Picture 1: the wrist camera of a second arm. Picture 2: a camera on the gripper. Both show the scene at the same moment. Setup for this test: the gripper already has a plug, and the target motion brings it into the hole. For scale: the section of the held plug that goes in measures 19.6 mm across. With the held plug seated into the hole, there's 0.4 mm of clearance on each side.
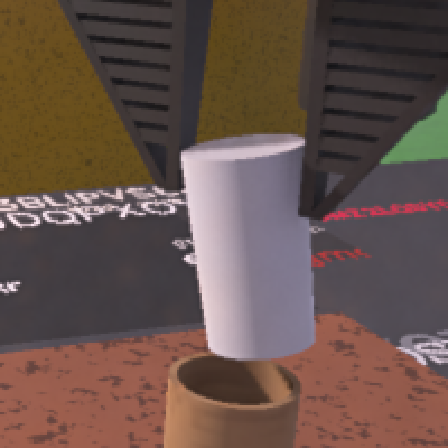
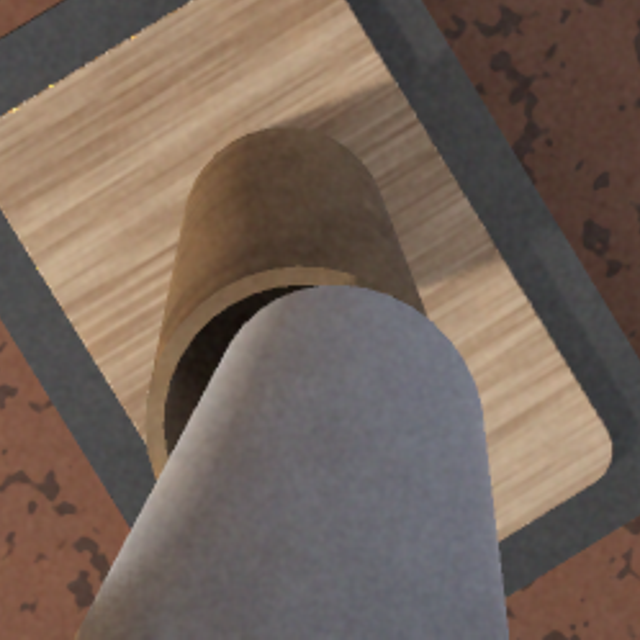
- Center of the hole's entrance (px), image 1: [234, 378]
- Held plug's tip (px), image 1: [260, 341]
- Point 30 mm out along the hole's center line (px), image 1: [250, 222]
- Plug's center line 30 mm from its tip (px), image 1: [245, 179]
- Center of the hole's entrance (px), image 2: [301, 421]
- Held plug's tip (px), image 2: [345, 420]
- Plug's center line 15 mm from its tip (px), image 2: [317, 575]
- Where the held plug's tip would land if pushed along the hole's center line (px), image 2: [337, 369]
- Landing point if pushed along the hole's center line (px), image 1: [257, 375]
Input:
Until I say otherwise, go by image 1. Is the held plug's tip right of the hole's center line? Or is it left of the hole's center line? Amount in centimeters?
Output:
Right, 0.39 cm
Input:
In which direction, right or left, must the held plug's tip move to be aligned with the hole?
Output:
Left
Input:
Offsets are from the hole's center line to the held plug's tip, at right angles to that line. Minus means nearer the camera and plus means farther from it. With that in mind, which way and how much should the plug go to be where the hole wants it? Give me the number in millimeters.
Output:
-2.6 mm
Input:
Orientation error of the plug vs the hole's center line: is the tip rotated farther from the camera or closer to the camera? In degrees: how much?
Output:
Closer, 3°
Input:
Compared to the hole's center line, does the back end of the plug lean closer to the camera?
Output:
No
